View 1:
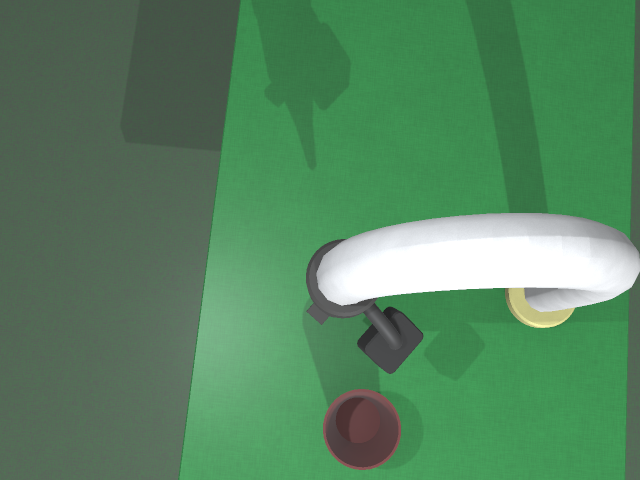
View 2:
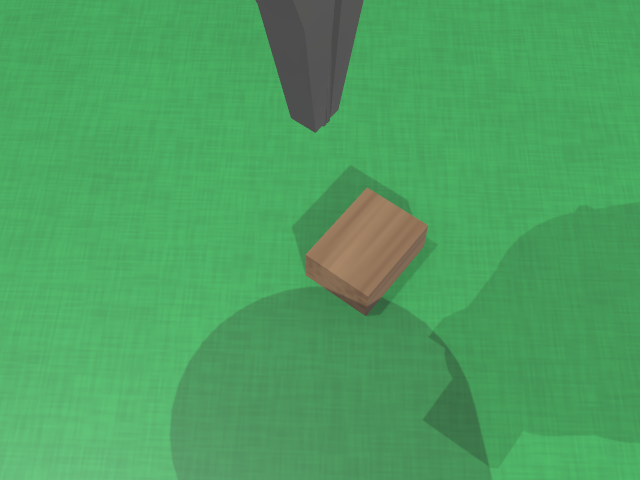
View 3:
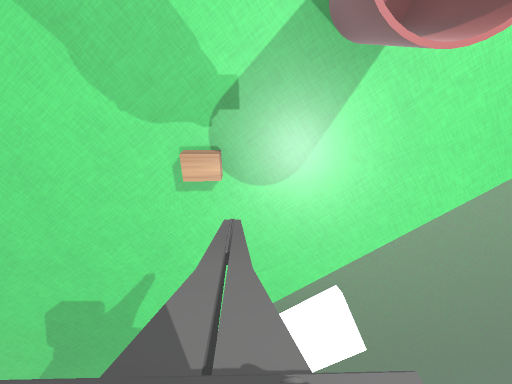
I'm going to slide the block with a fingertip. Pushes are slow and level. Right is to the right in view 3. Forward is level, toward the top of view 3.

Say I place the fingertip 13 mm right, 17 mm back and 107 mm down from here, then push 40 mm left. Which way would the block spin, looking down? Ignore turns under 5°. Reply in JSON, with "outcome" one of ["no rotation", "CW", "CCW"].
{"outcome": "CW"}
